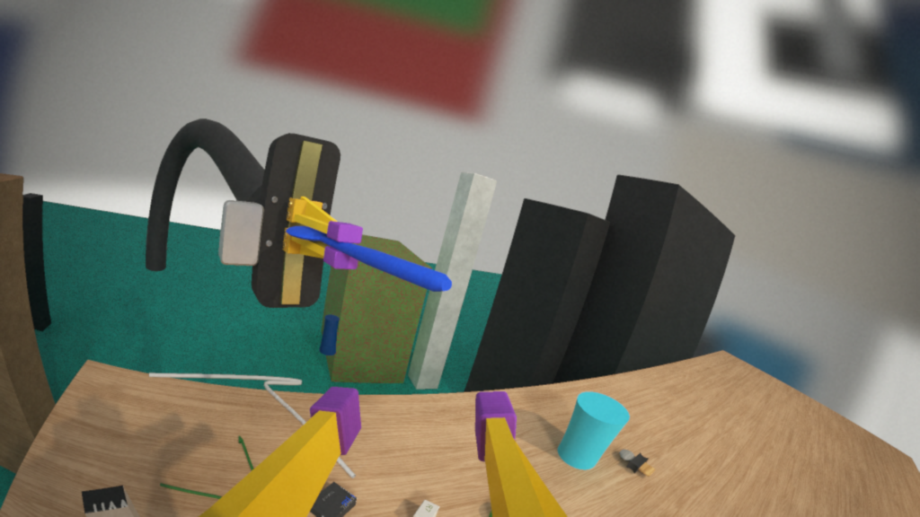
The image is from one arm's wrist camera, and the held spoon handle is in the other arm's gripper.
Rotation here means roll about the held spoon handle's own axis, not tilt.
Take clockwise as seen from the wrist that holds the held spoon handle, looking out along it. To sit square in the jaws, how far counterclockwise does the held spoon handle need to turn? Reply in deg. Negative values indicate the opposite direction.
6
